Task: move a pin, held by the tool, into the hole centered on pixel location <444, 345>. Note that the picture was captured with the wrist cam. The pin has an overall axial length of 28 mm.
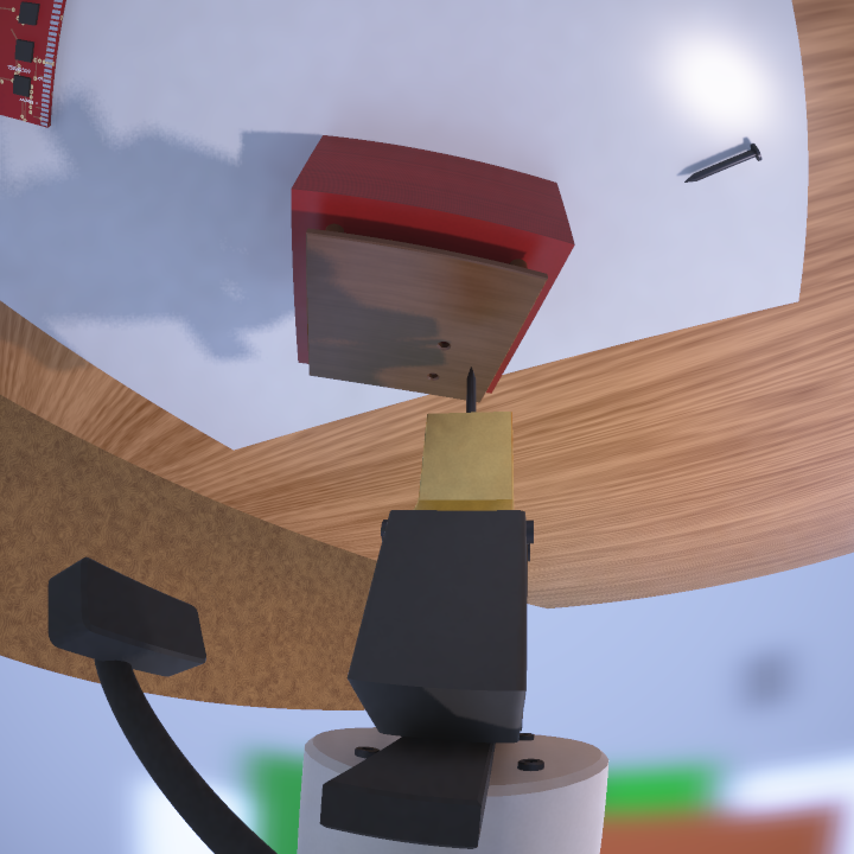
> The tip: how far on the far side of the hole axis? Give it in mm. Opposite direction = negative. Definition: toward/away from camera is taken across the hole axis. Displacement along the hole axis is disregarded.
-1.1
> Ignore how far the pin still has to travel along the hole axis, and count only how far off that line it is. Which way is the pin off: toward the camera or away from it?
Toward the camera, 1.1 mm.
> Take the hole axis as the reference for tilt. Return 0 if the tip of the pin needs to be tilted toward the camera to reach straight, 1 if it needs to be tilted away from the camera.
1
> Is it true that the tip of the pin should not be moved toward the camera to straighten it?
Yes
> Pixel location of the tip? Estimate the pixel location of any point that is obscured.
(471, 367)
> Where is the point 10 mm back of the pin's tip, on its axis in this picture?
(471, 398)
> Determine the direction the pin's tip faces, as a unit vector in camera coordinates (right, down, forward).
[0.04, -0.93, 0.37]
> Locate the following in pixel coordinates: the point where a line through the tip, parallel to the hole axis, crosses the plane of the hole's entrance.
(471, 344)
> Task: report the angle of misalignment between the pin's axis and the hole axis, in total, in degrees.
8 deg
